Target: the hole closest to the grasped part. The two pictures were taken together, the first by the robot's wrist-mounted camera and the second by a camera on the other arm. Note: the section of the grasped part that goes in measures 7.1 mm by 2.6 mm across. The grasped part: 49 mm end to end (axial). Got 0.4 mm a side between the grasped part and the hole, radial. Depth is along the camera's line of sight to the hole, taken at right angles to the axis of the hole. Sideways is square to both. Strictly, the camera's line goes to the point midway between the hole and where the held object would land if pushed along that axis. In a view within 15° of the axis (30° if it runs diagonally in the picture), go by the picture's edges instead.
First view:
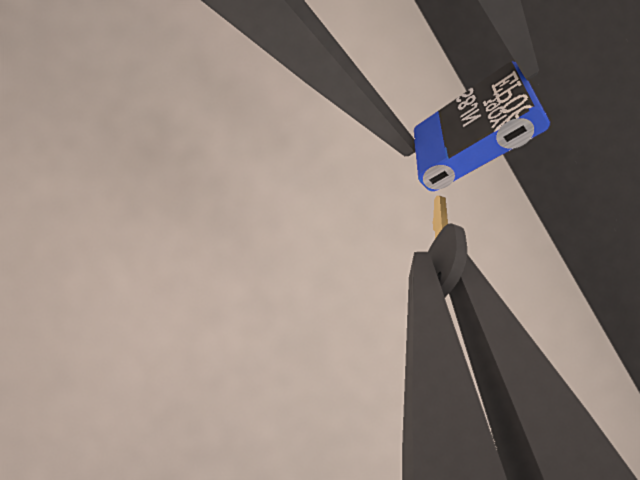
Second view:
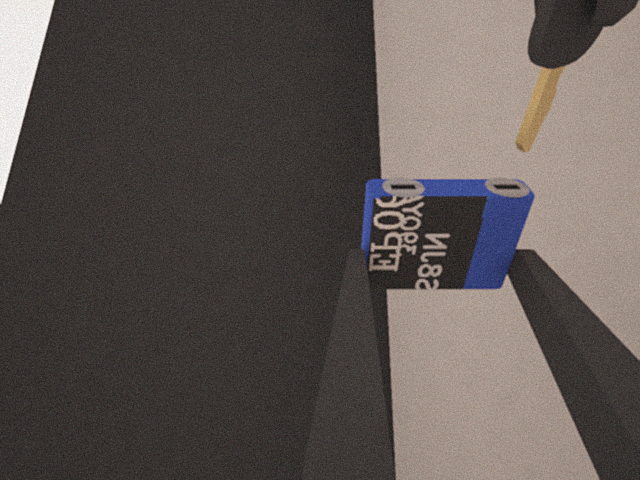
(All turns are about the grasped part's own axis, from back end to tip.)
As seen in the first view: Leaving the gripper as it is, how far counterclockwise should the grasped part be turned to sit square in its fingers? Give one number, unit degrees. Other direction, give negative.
15
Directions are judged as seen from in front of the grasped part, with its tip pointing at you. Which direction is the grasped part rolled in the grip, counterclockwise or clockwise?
counterclockwise
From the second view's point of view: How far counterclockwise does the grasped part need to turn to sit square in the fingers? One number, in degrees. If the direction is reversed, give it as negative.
15
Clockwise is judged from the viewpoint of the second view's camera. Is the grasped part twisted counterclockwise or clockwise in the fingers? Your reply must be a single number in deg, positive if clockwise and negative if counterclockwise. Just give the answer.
15
